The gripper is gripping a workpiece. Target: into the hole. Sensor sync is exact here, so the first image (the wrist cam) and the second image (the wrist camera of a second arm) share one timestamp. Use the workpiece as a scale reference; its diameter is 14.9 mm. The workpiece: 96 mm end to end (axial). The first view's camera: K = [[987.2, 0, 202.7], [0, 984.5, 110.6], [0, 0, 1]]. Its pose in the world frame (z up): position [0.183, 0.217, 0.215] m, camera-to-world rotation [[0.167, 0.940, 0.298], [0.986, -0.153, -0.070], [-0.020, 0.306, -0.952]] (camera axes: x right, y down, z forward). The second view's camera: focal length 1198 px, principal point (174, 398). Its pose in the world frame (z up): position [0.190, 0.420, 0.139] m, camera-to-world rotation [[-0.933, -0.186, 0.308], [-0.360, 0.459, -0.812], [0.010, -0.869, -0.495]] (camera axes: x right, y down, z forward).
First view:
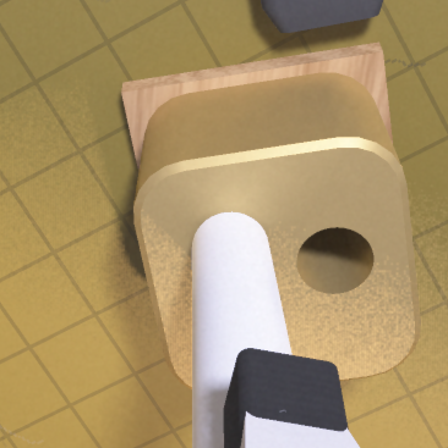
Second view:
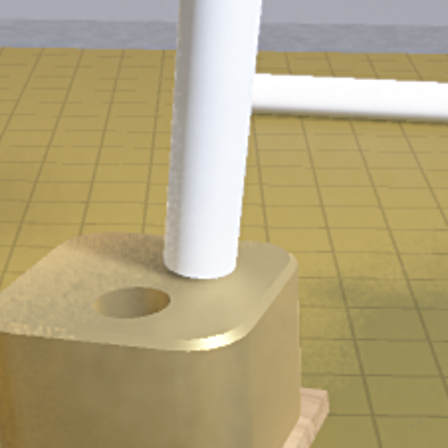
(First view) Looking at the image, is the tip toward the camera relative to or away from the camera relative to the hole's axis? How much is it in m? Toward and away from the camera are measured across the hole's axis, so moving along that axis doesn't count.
toward, 0.0065 m
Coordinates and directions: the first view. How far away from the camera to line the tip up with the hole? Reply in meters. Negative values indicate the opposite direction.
0.0065
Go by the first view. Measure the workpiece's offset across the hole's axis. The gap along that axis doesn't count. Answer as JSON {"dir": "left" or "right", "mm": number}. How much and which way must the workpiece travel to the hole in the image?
{"dir": "right", "mm": 19.9}
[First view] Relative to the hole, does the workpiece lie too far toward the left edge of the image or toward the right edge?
It lies too far toward the left edge.
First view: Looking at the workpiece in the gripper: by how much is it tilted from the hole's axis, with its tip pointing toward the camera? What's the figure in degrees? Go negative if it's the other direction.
-9
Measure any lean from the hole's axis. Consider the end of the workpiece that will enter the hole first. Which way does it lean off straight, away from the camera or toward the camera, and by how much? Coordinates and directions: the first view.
Away from the camera, 9°
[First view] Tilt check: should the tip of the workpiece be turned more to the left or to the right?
right
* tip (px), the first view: (230, 248)
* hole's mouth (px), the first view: (335, 261)
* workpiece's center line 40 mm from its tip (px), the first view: (240, 343)
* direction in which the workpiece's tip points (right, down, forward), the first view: [-0.01, -0.23, 0.97]
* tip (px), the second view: (199, 261)
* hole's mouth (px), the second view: (131, 302)
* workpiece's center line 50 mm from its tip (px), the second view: (219, 16)
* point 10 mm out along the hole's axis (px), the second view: (127, 254)
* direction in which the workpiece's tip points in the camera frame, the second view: [-0.06, 0.83, 0.55]
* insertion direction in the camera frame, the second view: [0.07, 0.88, 0.47]
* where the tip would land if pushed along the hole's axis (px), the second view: (199, 267)
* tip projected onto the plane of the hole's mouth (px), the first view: (230, 245)
